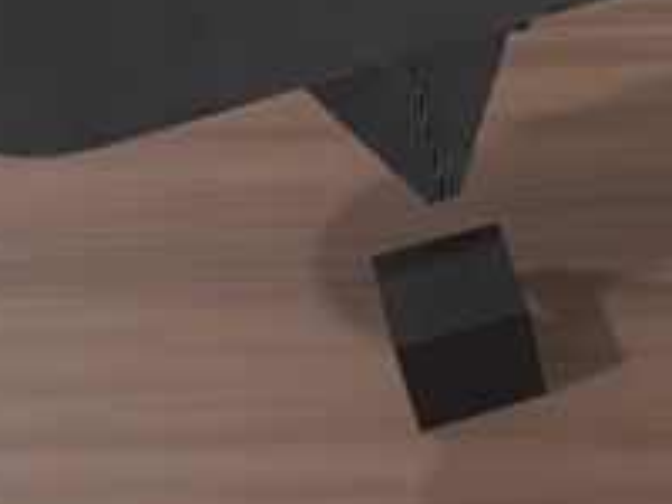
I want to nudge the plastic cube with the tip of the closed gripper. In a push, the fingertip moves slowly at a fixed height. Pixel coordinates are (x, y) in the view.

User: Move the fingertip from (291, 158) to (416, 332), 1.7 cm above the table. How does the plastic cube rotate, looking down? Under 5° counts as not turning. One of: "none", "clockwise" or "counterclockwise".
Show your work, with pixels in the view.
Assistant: In the view, it goes mostly down.
The center of mass is at (459, 326). Projected to the push's height, it's at (455, 310).
The push's line passes left of the center of mass.
Pushing down, left of the center of mass, turns it counterclockwise.
Answer: counterclockwise
